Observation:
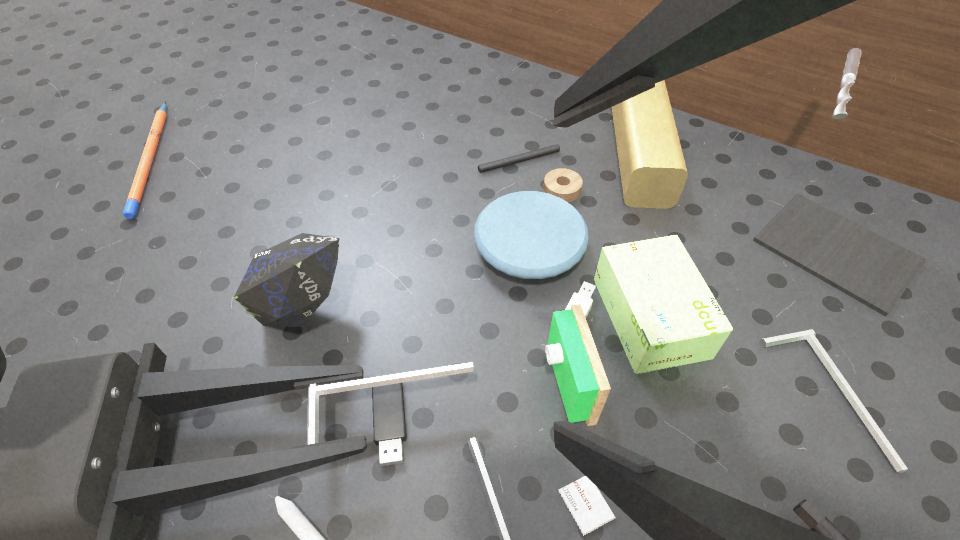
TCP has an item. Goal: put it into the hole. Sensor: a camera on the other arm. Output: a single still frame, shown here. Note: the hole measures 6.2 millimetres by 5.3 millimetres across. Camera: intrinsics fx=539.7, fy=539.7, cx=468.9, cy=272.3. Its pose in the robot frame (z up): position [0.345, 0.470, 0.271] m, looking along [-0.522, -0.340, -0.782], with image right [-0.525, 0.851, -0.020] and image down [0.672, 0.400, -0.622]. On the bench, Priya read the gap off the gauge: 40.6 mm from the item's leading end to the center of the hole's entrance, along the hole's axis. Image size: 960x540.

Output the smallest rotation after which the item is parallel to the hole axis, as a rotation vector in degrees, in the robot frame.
[0, 0, 0]
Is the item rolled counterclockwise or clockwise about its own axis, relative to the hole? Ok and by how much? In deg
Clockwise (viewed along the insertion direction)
Can't tell exactly from this view: probably between 31° clockwise and 12° counterclockwise. I'd look again from closer, or from another side.
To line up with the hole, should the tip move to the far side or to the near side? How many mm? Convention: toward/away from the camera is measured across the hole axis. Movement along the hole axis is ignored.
Unclear from this view: somewhere between 7 mm to the near side and 5 mm to the far side. I'd look again from closer, or from another side.
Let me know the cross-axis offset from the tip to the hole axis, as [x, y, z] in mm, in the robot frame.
[0.0, 0.0, 0.0]
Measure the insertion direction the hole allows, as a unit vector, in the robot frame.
[-0.66, 0.76, 0.00]
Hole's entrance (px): (548, 355)
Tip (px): (473, 366)
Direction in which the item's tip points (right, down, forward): [0.99, -0.14, 0.08]
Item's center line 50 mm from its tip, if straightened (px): (379, 381)
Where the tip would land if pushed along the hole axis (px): (548, 355)
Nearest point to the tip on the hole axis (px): (473, 366)
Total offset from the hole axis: 0 mm
